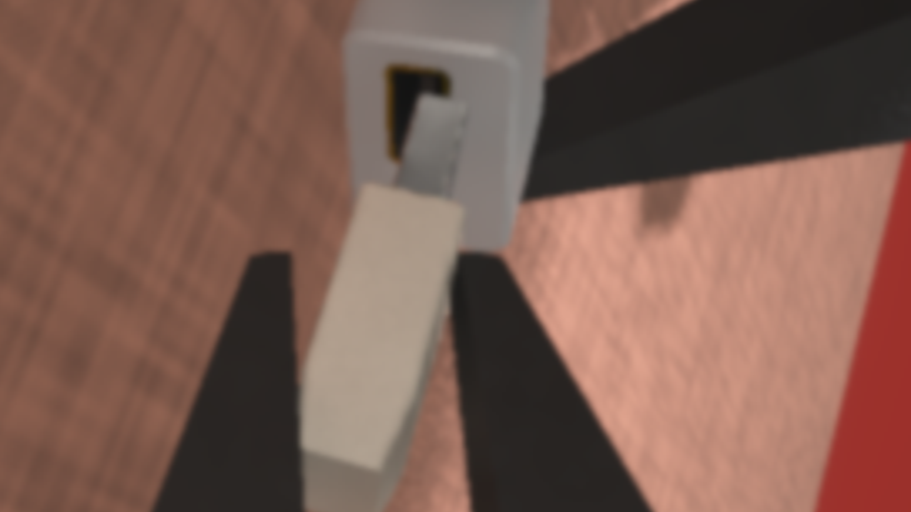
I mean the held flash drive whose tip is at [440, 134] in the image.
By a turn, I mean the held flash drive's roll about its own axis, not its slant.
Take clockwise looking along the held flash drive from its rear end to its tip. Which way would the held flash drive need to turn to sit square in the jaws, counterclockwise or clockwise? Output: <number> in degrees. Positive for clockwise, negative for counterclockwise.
+3

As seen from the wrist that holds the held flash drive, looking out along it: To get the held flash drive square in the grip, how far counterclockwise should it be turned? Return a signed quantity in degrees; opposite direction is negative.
-3
